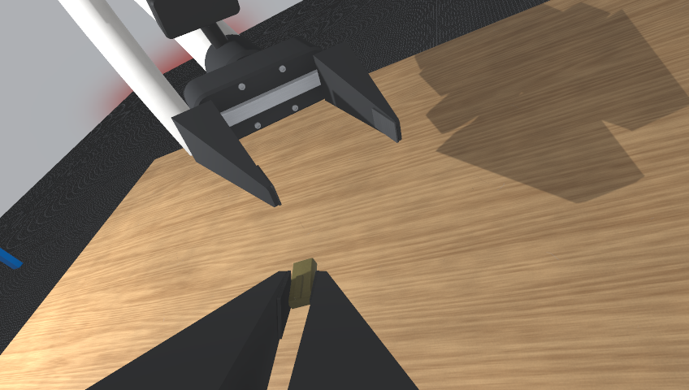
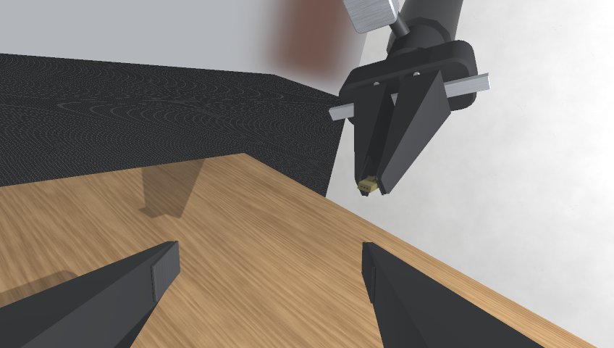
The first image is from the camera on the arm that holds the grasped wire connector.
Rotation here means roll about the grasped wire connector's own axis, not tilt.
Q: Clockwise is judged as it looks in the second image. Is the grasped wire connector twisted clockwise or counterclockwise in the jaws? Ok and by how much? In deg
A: Clockwise, 23.7°
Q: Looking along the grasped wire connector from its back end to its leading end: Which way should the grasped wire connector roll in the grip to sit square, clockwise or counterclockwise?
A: Clockwise
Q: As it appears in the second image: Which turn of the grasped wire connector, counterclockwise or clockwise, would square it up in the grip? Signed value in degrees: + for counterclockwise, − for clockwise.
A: 23.7
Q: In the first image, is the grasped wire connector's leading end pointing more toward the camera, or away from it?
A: Away
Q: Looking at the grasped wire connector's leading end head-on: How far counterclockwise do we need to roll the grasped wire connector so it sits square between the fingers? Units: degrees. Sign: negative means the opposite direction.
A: 23.7
